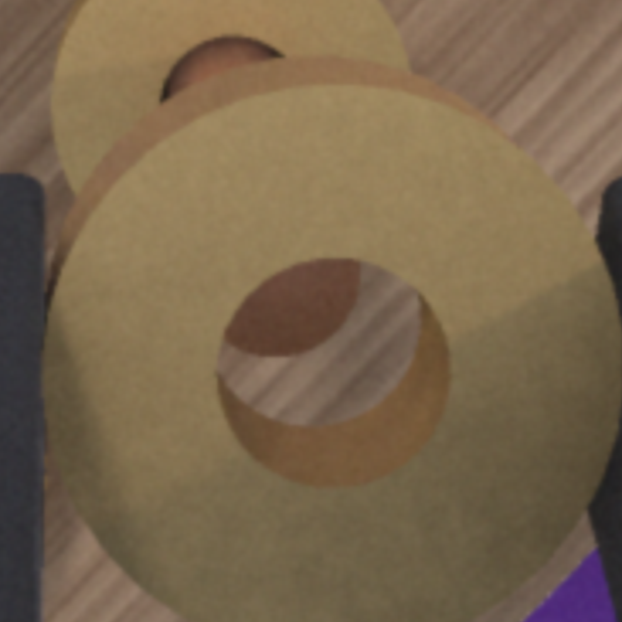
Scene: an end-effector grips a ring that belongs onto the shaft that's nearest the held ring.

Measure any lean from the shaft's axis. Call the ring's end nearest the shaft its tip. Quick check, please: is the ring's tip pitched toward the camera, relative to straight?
No
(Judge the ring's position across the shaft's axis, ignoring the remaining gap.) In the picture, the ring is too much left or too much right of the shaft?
Too much right
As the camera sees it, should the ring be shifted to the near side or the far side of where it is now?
the far side
